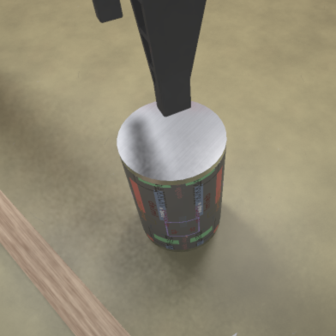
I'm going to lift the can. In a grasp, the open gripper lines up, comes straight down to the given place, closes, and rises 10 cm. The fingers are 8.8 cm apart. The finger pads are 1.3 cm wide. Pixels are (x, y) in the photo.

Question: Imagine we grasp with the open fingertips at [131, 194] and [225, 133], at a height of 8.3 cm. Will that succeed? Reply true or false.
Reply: true
